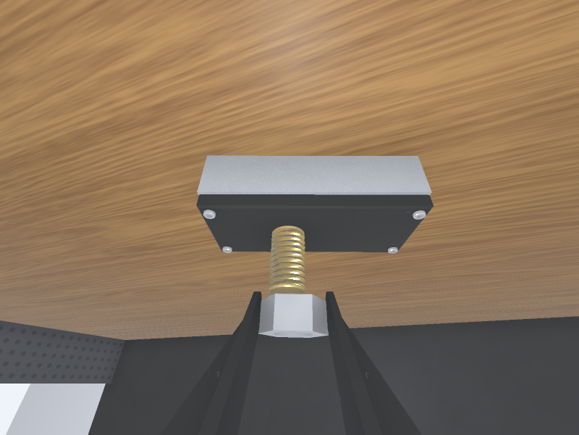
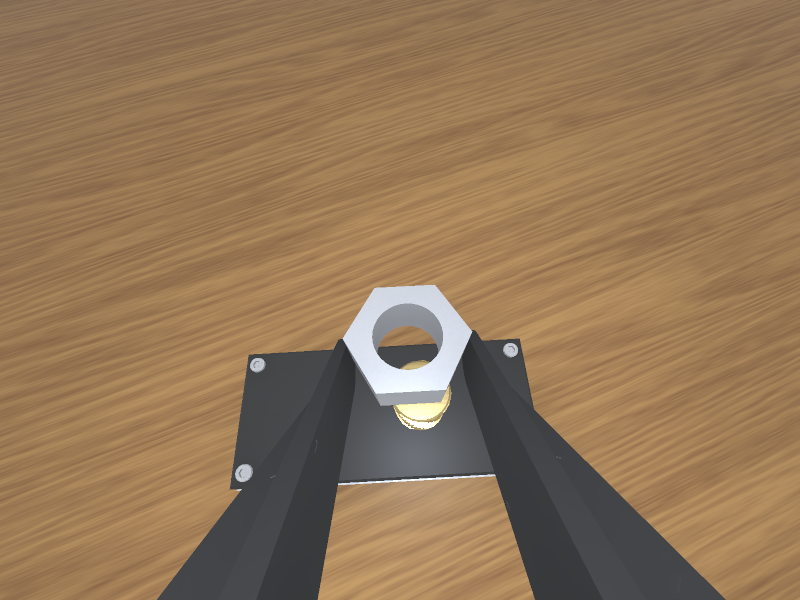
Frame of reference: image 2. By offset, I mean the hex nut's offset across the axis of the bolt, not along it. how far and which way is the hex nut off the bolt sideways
3.9 mm left

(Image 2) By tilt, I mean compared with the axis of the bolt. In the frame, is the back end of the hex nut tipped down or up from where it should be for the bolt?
up

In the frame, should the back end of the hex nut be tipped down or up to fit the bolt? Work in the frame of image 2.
down

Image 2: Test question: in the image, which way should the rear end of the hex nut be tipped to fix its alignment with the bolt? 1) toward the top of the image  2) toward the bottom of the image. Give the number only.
2

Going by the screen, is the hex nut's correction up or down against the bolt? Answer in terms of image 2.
The correction is down on the screen.

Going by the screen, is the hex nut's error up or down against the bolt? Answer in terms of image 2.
The error is up on the screen.

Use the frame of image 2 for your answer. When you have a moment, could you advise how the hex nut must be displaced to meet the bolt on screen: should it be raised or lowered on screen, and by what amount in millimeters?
Lowered, 11.3 mm
